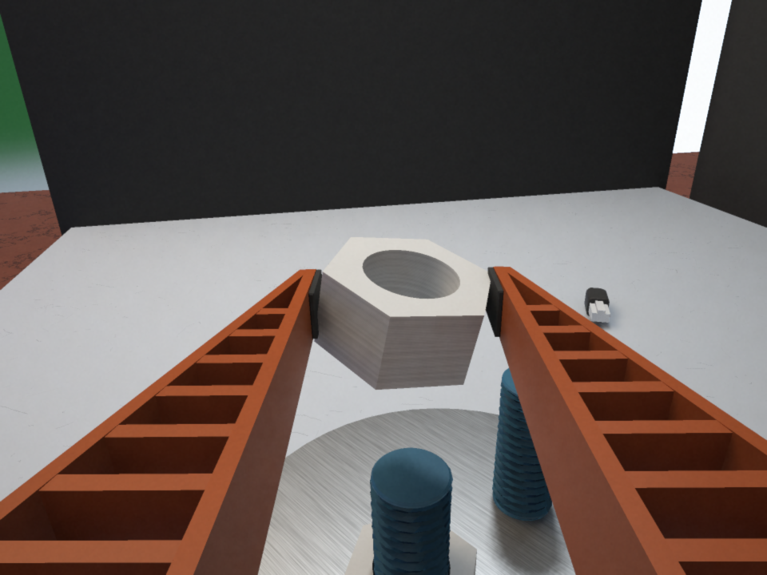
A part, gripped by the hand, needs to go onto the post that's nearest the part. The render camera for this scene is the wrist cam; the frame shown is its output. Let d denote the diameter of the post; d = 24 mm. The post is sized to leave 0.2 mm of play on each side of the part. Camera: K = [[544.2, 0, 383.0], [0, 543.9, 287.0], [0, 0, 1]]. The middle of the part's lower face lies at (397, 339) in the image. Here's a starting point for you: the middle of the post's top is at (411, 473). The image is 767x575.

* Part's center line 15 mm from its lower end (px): (407, 291)
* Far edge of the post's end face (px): (410, 447)
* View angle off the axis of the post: 46.9 degrees
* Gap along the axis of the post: 40.4 mm
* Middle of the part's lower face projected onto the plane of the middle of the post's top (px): (398, 459)
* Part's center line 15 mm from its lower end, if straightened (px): (396, 288)
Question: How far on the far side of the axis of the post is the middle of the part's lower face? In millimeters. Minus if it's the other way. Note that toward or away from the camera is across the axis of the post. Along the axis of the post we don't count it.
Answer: 5.7
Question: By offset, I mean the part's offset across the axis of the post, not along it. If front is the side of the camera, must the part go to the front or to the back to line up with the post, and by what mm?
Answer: To the front, 5.7 mm.
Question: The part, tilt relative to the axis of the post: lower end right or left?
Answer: Left
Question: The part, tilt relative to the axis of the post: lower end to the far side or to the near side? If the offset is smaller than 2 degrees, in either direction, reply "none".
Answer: Far side
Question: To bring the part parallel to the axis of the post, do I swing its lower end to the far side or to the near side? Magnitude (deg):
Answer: Near side, 5.0 degrees
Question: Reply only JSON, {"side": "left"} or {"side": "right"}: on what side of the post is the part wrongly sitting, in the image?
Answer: {"side": "left"}
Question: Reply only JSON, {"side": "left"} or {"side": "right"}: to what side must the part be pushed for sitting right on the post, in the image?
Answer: {"side": "right"}
